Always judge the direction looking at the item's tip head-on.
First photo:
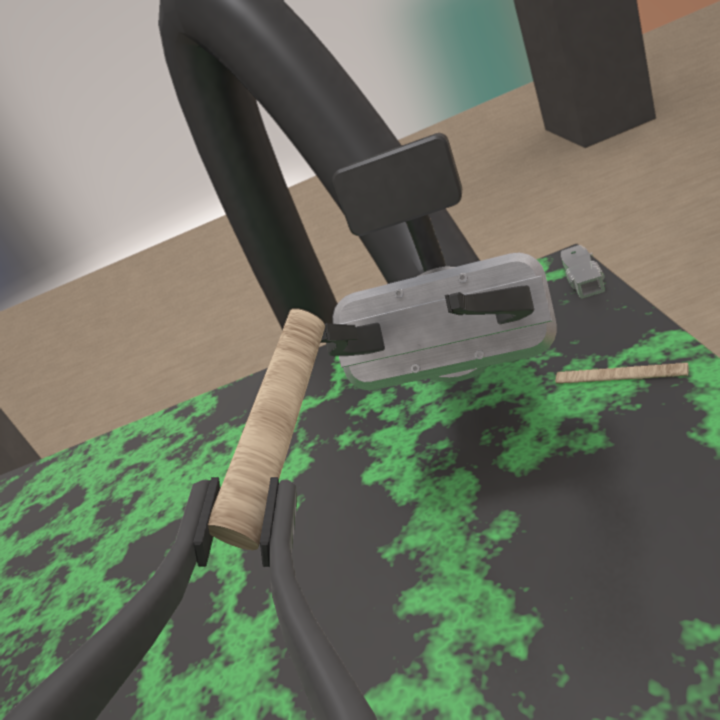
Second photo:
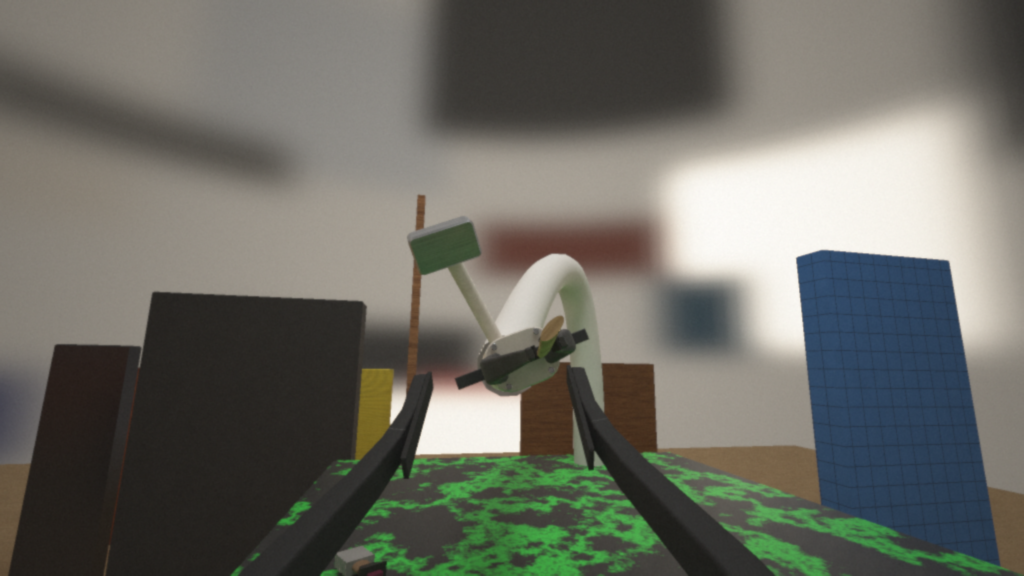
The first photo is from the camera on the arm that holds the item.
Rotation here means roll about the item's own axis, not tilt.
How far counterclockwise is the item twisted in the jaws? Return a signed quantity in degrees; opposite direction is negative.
+27

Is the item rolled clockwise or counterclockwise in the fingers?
counterclockwise
